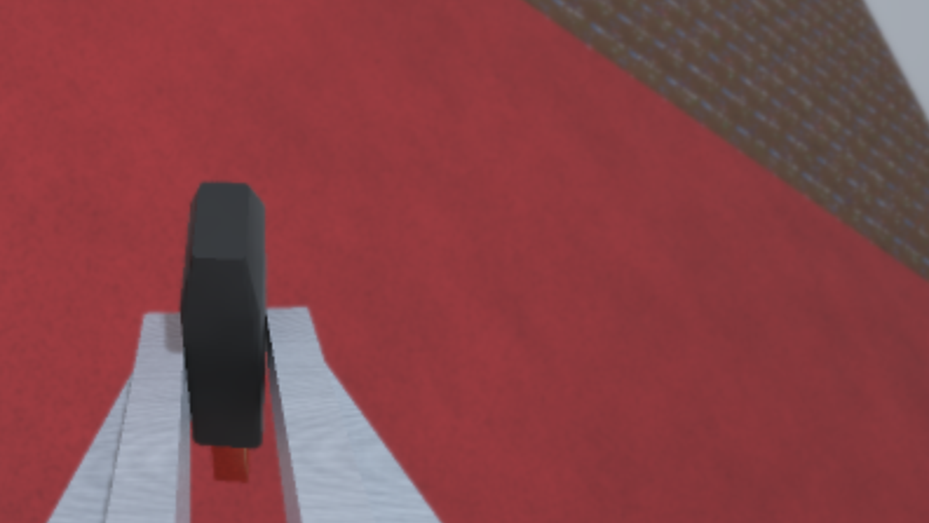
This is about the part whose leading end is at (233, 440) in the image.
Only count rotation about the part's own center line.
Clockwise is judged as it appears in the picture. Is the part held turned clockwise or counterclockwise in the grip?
clockwise
